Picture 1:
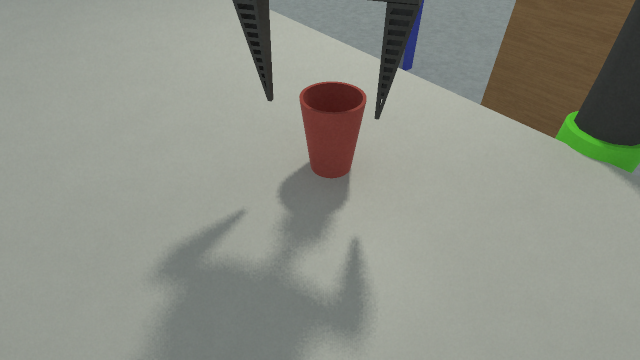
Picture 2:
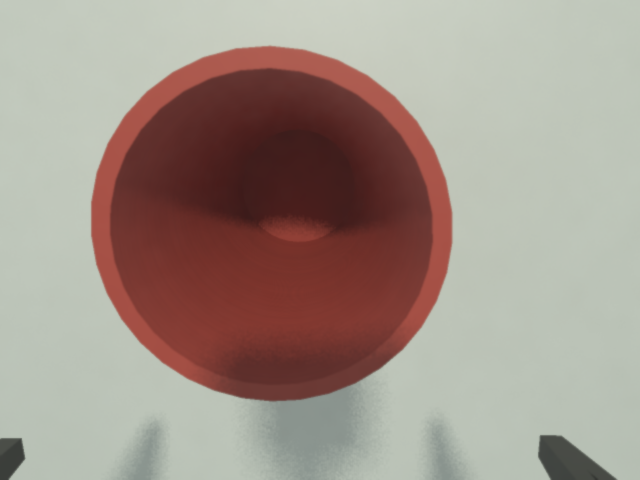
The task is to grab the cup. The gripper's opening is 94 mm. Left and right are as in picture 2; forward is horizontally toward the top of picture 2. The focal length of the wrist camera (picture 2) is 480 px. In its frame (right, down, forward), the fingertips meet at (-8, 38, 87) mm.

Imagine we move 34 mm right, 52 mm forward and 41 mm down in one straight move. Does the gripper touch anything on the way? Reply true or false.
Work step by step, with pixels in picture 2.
Path of the gripper's tip: (278, 447) to (434, 148)
Height above the table: 92 mm to 51 mm
After 34 mm, a finger hits the cup at (110, 295).
Answer: true
